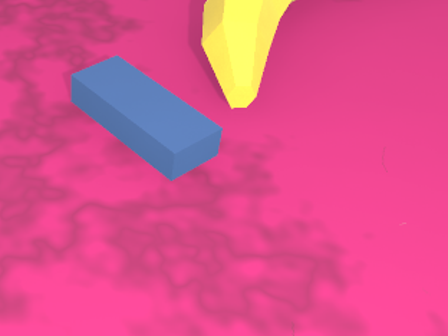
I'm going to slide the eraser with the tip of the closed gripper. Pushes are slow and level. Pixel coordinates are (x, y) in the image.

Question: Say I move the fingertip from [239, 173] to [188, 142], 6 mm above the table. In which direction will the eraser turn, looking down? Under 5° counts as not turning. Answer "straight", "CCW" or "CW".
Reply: straight
